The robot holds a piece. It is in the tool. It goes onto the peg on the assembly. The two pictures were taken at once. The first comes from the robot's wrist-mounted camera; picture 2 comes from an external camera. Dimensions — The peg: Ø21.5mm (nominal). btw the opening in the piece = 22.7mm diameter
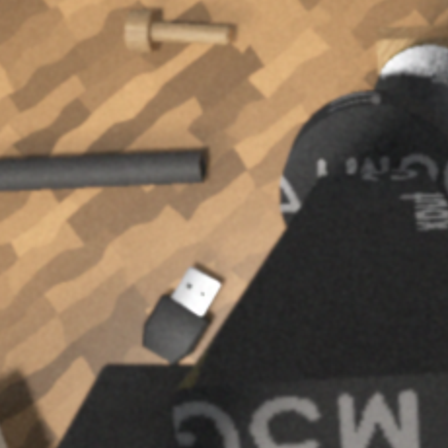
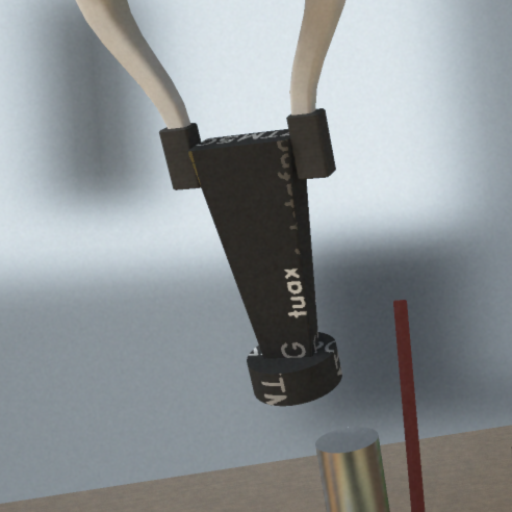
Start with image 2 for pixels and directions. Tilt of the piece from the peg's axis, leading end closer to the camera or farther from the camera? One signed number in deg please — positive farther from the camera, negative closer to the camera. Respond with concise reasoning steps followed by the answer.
If it were straight, the piece would be seen about 72° from end-on
It's seen about 63° from end-on
Its tail end leans 72 - 63 = 9° closer to the camera, so its leading end points farther from the camera
Answer: 9

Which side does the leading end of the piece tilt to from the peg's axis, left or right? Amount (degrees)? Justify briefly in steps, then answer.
Leading end at [298, 383]
50 mm back along its center line: [267, 238]
If it were straight, that would be at [273, 231]
The difference has a component of 6.4 px left
At about 3.25 px/mm, that's 6.4 / 3.25 = 2.0 mm
Its tail end leans asin(2.0 / 50) = 2° that way, so its leading end points right
Answer: 2° right

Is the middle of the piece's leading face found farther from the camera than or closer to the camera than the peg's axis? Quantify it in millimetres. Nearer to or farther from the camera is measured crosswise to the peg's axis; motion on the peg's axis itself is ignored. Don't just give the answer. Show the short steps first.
Leading end at [298, 383], peg at [346, 439]
Gap along the axis ≈ 24.2 mm
Pushed straight on, it lands at [309, 453]
Its miss has a component of 6.9 px closer to the camera
Scale that way ≈ 1.16 px/mm
Offset = 6.9 / 1.16 = 5.9 mm
Answer: 5.9 mm closer
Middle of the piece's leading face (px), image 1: [375, 175]
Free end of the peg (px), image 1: [429, 103]
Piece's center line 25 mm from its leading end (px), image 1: [374, 228]
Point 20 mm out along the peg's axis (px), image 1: [432, 109]
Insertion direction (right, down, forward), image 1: [0.00, -0.11, 0.99]
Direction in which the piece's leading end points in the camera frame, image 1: [-0.03, -0.27, 0.96]
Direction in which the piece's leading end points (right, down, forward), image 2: [0.16, 0.93, 0.33]
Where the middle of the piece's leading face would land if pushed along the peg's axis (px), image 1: [379, 159]

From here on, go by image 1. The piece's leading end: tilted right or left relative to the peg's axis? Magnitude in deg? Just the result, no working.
2° left

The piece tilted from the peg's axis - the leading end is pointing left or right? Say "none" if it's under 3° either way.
none

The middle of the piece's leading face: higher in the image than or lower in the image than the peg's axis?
Lower
